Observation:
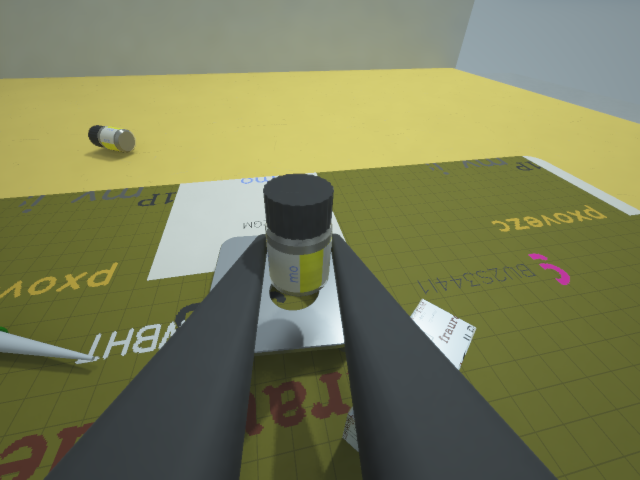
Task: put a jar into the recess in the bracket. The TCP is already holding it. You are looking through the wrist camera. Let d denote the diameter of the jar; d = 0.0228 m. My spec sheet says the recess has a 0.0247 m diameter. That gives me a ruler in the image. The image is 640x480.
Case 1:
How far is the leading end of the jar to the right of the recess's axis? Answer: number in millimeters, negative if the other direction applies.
+2.5
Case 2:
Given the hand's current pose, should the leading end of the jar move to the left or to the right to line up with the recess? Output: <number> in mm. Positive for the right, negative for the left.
-2.5
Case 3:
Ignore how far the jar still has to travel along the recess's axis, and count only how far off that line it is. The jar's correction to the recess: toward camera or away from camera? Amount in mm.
Away from camera, 14.9 mm.
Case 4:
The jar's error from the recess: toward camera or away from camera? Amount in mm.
Toward camera, 14.9 mm.
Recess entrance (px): [294, 289]
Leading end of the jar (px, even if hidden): [299, 277]
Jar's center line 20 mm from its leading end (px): [299, 236]
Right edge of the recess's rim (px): [319, 287]
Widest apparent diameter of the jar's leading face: 48 px
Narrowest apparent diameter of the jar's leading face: 34 px
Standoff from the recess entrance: 25.1 mm
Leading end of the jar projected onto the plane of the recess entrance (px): [301, 314]
